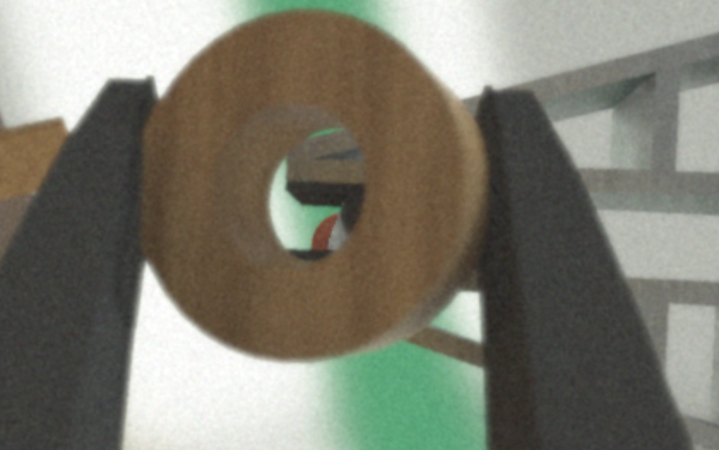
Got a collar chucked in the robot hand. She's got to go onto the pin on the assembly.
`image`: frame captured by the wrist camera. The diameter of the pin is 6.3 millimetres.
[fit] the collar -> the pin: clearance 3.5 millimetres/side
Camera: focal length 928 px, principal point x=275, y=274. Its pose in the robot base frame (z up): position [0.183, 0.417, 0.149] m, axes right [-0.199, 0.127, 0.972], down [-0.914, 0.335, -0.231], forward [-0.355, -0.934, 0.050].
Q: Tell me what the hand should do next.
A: Tilt the collar's rear end 21° right, pivoting on its leading end. Move the collar 3.7 mm right. Then guide it straight on.

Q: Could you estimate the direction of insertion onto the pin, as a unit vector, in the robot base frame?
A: [-0.38, -0.92, 0.08]

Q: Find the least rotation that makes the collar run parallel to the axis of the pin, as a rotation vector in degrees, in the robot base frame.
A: [19, -7, 5]

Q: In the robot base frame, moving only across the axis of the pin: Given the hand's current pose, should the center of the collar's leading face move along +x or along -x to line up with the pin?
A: -x

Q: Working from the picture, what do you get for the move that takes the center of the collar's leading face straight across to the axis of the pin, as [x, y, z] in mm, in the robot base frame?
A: [-1.5, 0.9, 3.4]
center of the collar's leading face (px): x=336, y=200
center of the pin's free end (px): x=372, y=215
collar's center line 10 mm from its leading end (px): x=297, y=189
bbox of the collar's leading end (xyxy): [200, 46, 492, 354]
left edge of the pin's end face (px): x=340, y=215
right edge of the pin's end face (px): x=404, y=215
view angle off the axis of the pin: 6°
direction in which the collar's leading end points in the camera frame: [0.39, 0.02, 0.92]

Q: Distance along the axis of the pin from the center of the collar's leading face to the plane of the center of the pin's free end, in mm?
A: Unclear from nearly end-on: about 2 to 13 mm. A look from the side would settle it.
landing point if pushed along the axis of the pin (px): x=334, y=206
